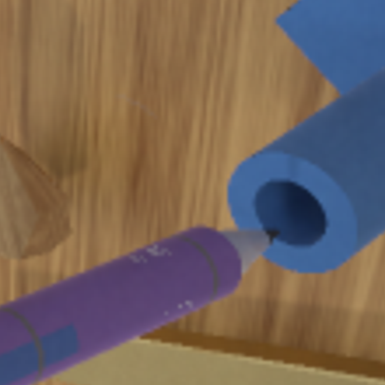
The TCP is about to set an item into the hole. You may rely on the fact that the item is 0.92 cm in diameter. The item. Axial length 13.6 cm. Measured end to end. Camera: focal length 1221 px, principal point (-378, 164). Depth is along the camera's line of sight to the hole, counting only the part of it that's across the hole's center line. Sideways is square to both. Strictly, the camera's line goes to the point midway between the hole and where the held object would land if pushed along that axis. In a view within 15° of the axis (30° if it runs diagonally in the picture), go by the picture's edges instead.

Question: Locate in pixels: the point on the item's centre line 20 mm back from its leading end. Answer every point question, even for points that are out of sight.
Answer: (176, 275)
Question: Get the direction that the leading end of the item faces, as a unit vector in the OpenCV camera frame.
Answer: [0.85, -0.24, 0.46]
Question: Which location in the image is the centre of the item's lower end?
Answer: (276, 232)
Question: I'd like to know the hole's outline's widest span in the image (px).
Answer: 80 px
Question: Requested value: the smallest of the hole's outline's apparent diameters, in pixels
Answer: 58 px
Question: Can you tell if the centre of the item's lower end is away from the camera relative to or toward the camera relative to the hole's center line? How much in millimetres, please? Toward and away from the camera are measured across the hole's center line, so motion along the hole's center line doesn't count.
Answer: Away, 1 mm
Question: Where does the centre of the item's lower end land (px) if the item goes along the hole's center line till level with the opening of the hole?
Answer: (291, 221)
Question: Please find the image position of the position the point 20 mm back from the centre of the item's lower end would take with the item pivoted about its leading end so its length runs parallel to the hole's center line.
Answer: (178, 302)
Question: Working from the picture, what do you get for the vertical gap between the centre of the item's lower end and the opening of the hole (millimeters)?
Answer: 3 mm
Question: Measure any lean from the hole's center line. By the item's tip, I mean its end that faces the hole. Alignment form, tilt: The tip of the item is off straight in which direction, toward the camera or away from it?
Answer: The tip is off straight by 7° away from the camera.
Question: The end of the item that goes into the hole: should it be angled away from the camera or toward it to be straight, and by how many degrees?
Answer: Toward the camera, 7°
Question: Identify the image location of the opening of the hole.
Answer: (289, 213)
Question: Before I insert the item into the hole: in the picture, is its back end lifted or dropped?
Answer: Lifted
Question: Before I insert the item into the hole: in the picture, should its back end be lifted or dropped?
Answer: Dropped
